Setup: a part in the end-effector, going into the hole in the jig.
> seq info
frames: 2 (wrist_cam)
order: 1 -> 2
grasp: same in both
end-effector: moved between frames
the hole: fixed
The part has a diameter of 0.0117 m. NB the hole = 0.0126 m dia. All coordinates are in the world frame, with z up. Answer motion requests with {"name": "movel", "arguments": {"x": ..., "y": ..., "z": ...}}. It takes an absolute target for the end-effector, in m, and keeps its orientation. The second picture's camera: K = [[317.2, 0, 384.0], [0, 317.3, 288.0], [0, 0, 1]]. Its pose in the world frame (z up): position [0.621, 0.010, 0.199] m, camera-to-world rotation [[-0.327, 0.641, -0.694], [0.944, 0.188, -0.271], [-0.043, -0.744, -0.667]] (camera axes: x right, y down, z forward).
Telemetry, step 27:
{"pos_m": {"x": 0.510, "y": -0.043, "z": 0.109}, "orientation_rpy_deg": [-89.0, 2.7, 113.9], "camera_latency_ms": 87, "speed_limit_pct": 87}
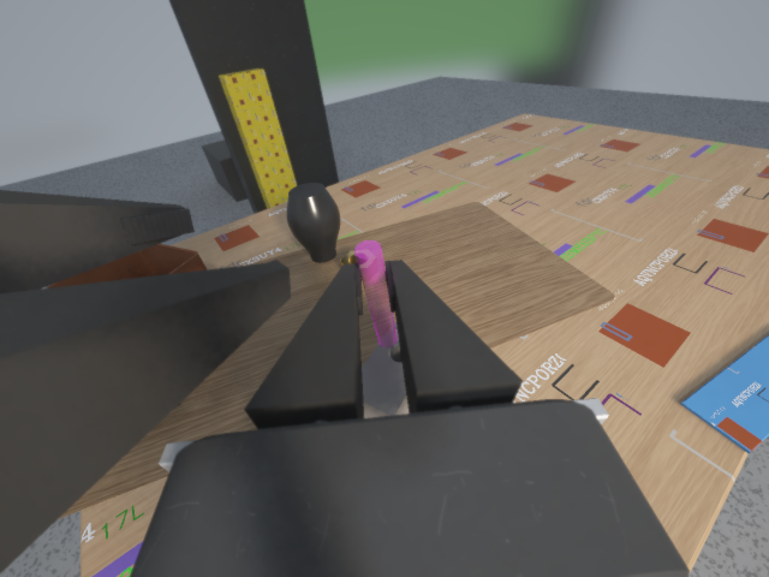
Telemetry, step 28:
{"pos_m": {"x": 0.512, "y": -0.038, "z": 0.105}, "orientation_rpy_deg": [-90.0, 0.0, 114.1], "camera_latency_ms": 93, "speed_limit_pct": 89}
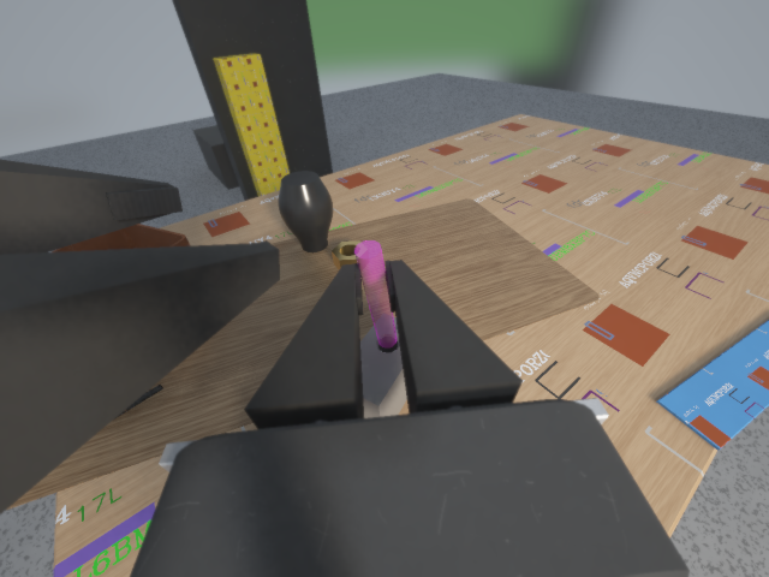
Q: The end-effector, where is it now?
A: {"x": 0.512, "y": -0.038, "z": 0.105}
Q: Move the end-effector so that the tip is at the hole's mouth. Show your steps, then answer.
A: Now at {"x": 0.512, "y": -0.038, "z": 0.105}
Move by {"x": 0.000, "y": 0.000, "z": -0.003}
x: 0.512 + 0.000 = 0.512
y: -0.038 + 0.000 = -0.038
z: 0.105 - 0.003 = 0.102
Final answer: {"name": "movel", "arguments": {"x": 0.512, "y": -0.038, "z": 0.102}}
